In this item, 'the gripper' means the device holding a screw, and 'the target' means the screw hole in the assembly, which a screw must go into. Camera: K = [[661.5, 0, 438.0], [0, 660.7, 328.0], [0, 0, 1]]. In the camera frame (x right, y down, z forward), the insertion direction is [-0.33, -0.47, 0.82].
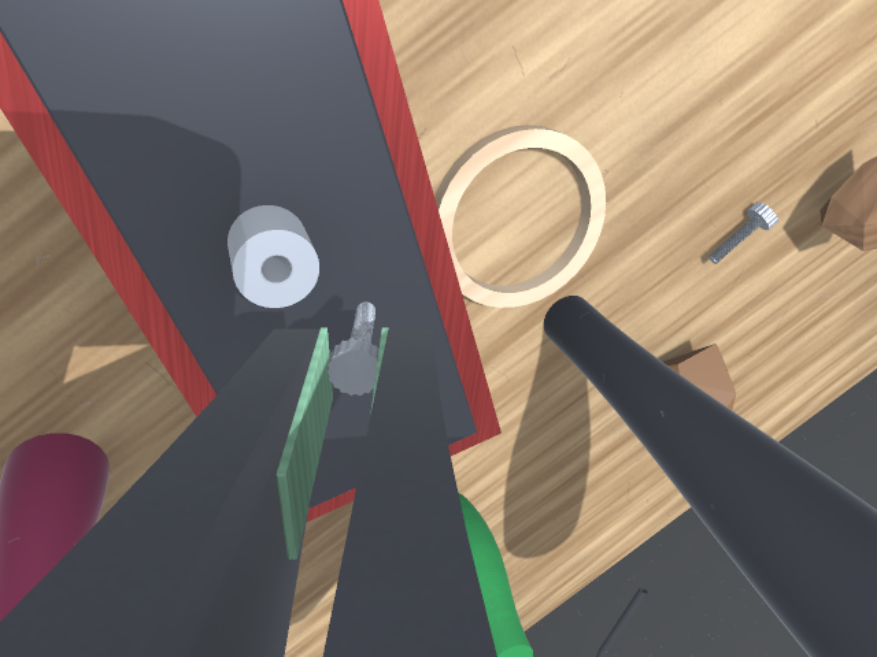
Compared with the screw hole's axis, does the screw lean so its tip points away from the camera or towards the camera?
Away
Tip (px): (366, 310)
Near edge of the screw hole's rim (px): (271, 257)
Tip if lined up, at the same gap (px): (283, 290)

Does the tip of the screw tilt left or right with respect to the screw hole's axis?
Right

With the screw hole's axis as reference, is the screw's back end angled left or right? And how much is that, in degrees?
Left, 17°
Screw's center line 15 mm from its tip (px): (356, 360)

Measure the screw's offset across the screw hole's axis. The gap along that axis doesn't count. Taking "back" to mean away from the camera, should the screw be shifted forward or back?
forward
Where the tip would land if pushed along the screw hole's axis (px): (355, 289)
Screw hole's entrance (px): (276, 270)
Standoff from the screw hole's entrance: 7.5 mm
